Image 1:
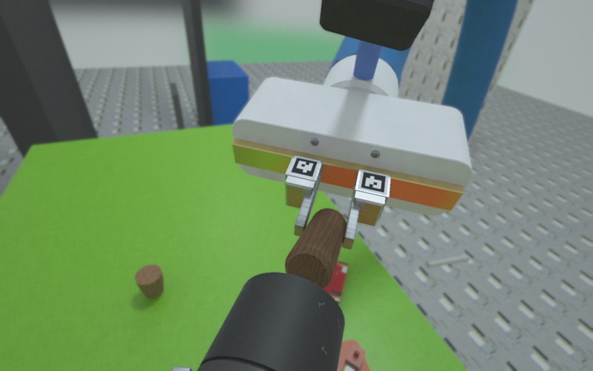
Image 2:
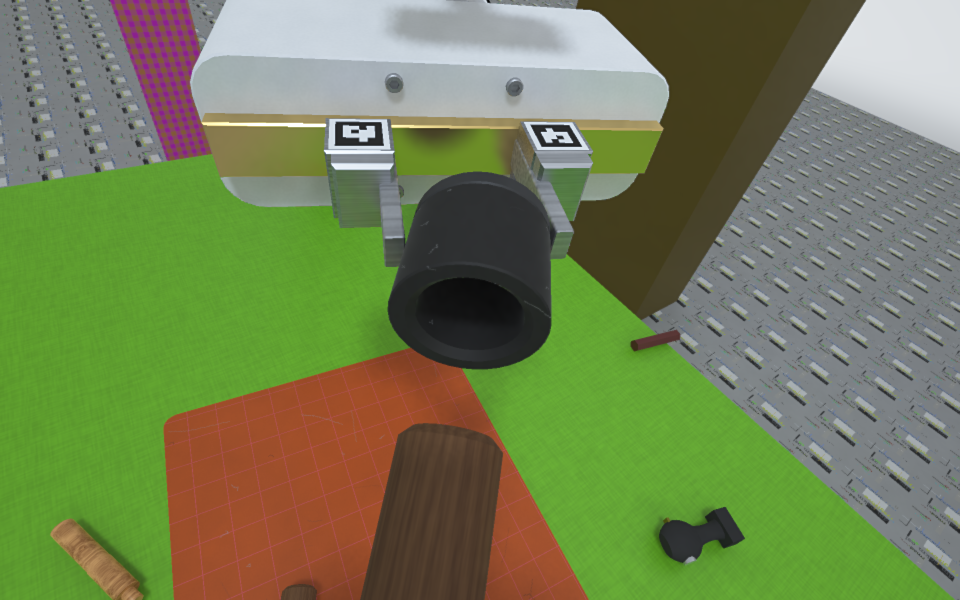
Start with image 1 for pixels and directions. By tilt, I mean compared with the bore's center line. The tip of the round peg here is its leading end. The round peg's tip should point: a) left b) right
b
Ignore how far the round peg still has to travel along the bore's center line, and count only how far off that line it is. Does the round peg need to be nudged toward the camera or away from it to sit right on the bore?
Toward it
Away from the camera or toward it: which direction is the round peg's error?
Away from the camera.
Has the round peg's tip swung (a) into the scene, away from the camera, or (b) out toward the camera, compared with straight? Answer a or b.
b
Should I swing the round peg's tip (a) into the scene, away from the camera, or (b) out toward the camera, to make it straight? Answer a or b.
a
